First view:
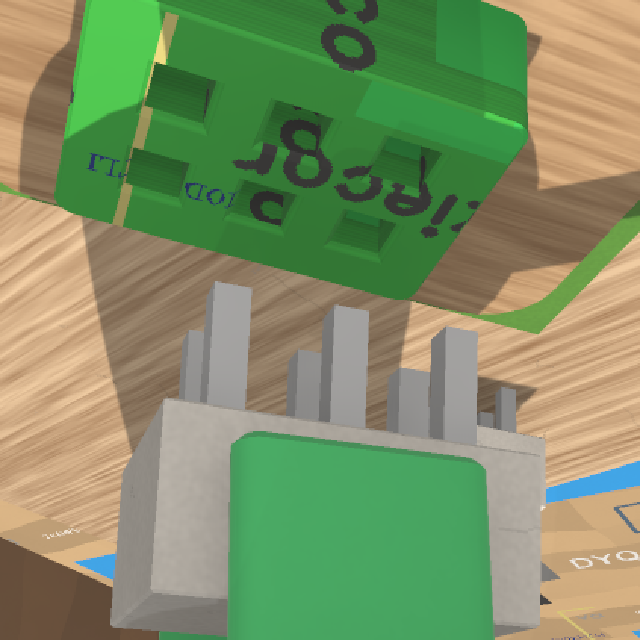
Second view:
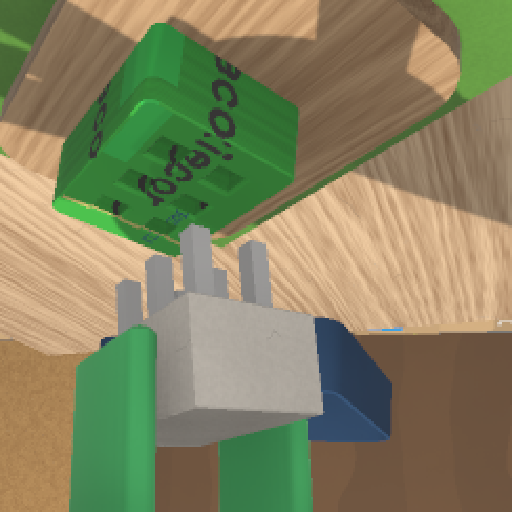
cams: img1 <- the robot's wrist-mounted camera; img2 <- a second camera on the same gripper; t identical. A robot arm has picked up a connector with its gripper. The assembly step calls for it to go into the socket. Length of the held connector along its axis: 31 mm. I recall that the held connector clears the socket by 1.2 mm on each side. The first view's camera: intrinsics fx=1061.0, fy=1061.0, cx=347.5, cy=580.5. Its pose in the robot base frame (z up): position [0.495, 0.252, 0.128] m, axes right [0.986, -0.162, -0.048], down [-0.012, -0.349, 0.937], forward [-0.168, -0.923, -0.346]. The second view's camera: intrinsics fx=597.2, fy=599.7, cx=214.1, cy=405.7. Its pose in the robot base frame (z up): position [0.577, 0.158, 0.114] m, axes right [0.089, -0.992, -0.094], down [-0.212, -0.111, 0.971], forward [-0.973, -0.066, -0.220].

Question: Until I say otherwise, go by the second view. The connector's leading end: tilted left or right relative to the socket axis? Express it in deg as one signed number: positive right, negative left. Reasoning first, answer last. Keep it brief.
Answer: Leading end at (186, 266)
30 mm back along its center line: (197, 425)
If it were straight, that would be at (168, 424)
The difference has a component of 28.8 px right
At about 5.7 px/mm, that's 28.8 / 5.7 = 5.1 mm
Its back end leans asin(5.1 / 30) = 10° that way, so its leading end points left
So: -10
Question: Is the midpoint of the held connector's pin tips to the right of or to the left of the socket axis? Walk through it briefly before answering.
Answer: Leading end at (186, 266), socket at (164, 196)
Gap along the axis ≈ 16.7 mm
Pushed straight in, it lands at (195, 185)
Its miss has a component of 29.9 px right
Scale that way ≈ 5.14 px/mm
Offset = 29.9 / 5.14 = 5.8 mm
So: Right
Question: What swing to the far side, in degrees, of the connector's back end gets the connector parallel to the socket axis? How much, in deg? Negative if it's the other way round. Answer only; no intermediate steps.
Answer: -1
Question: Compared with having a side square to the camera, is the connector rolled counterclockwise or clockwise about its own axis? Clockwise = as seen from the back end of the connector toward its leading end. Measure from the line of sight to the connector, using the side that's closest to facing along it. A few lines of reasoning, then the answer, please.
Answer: Across its leading end, its midline runs from (149, 257) to (220, 273)
Square to the camera, that would run from (144, 268) to (228, 263)
So it's rolled about 34° clockwise
So: Clockwise
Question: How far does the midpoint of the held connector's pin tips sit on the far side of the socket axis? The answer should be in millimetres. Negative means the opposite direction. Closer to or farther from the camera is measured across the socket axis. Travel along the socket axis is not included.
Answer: -5.2
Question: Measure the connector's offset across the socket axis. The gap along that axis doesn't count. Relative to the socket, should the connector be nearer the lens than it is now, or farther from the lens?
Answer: Farther
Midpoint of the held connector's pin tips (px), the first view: (326, 337)
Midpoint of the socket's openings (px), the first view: (278, 173)
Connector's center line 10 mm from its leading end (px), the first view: (322, 427)
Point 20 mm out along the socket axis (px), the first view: (264, 334)
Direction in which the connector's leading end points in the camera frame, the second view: [-0.07, -0.98, 0.19]
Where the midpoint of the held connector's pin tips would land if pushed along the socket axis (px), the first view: (334, 208)
